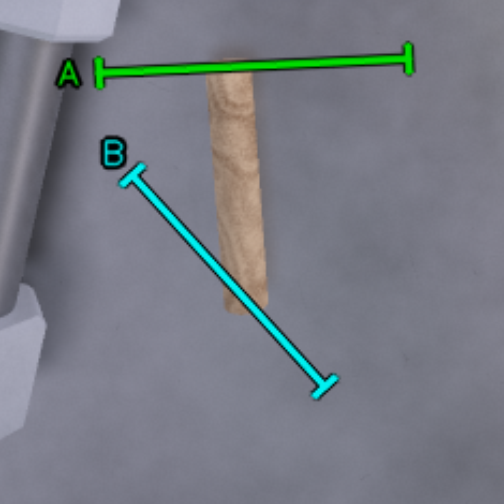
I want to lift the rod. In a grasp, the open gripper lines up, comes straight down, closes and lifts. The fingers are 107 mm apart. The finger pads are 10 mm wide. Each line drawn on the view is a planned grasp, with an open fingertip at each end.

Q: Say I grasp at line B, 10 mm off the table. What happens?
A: It slips out as the fingers close.
